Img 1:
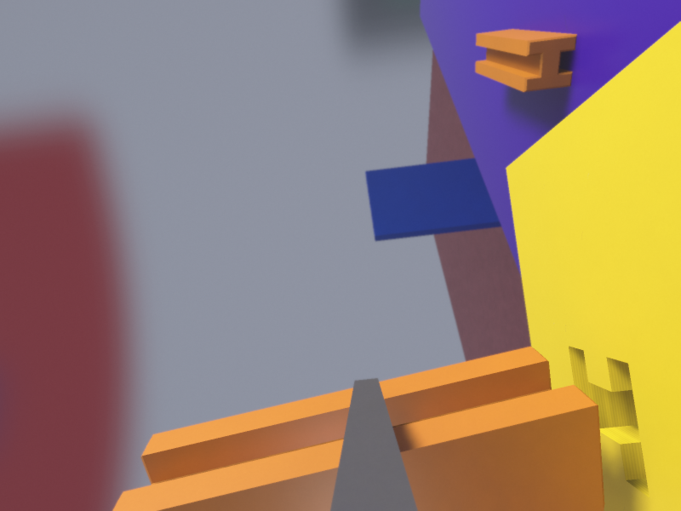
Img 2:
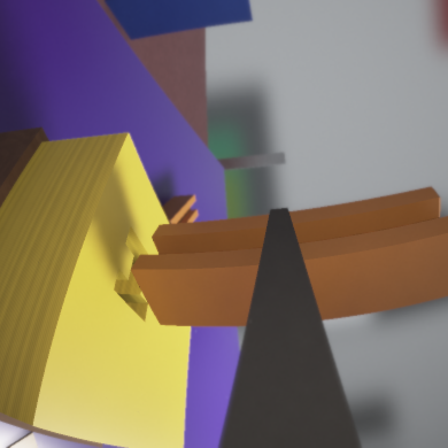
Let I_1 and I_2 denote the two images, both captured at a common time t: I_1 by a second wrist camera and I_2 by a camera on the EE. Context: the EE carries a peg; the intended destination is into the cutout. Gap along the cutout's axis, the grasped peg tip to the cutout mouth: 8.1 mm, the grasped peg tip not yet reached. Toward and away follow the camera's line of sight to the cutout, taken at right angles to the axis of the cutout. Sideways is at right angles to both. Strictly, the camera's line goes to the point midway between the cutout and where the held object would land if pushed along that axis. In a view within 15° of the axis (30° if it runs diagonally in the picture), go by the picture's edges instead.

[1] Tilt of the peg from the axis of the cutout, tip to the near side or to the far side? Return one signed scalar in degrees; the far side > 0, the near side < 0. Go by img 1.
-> 1.3
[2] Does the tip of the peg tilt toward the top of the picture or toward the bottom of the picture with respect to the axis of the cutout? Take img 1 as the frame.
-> Up
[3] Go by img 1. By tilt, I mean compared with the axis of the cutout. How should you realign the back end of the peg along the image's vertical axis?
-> Tilt it up
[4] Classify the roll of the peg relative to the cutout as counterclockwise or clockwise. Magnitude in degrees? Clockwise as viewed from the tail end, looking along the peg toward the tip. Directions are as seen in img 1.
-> Clockwise, 19.1 degrees
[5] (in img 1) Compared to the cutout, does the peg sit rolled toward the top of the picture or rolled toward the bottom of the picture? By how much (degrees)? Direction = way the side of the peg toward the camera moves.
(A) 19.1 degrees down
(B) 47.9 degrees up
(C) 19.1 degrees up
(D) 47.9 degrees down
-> A
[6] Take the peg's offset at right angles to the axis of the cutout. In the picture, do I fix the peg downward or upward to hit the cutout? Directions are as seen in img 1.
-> Fix it upward in the picture.
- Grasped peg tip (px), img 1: (567, 420)
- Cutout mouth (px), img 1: (603, 411)
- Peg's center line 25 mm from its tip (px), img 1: (460, 446)
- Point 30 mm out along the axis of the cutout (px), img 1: (470, 425)
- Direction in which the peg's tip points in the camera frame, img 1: [0.98, -0.22, 0.04]
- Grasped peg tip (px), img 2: (156, 274)
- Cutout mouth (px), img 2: (137, 275)
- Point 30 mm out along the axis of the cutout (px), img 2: (219, 274)
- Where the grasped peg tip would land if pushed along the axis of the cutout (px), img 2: (135, 273)
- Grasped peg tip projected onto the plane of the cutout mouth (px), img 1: (604, 416)
